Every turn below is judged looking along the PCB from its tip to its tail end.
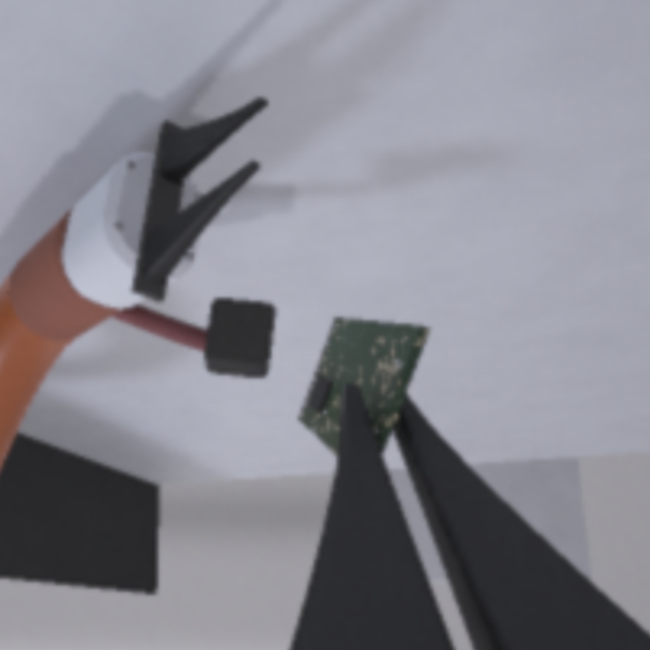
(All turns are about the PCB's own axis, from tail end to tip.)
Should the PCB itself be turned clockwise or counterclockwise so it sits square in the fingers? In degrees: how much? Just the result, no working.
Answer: clockwise, 19 degrees
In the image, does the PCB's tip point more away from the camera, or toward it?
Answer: away
